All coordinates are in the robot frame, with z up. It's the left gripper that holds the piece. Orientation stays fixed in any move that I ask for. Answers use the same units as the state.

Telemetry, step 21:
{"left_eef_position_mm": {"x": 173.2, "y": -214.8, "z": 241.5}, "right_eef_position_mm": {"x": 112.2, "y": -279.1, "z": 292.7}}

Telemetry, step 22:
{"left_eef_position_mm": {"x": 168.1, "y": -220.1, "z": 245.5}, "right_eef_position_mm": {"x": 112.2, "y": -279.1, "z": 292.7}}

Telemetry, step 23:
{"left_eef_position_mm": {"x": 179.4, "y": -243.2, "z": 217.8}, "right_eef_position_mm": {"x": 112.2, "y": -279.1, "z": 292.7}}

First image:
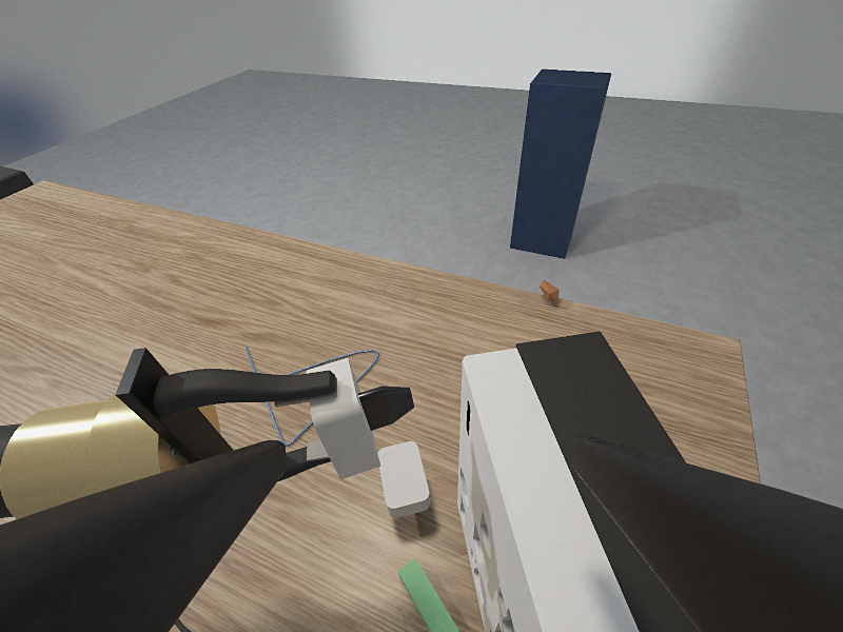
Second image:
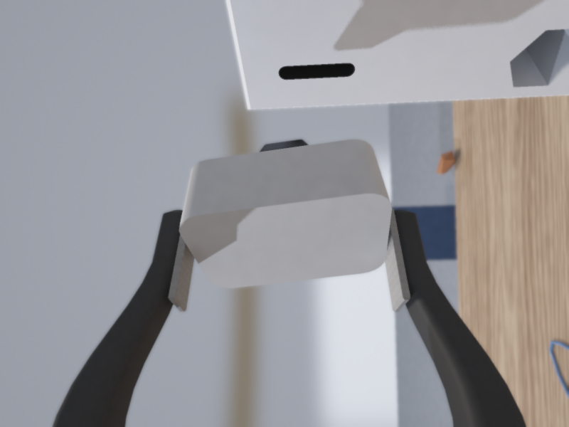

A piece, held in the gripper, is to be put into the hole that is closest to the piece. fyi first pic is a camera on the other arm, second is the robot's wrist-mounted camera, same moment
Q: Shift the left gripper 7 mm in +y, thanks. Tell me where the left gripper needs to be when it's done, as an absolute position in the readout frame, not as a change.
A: {"x": 179.4, "y": -236.2, "z": 217.8}
